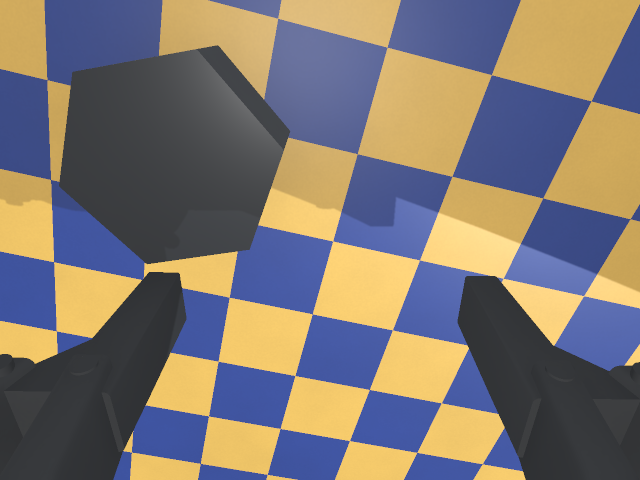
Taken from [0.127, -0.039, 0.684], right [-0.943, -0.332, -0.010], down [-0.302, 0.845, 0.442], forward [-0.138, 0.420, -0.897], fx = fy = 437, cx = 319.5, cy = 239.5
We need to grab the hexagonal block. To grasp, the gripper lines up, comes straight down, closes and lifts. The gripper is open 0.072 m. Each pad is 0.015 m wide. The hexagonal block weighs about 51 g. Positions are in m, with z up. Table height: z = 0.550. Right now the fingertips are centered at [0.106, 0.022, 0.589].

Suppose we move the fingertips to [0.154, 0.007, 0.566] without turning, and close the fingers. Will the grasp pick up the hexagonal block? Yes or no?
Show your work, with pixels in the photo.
Open fingertips: [50, 161] and [307, 164]
Their height above the table: 0.016 m
Way in: clear.
The fingers overlap it by 0.007 m from their tips.
Width at the pads: 0.060 m
Once gripped, the pads press on it head-on.
Weight: about 51 g
Center of mass: [181, 157], 0.001 m horizontally from the middle of where it's gripped
The pads can hold that.
Answer: Yes
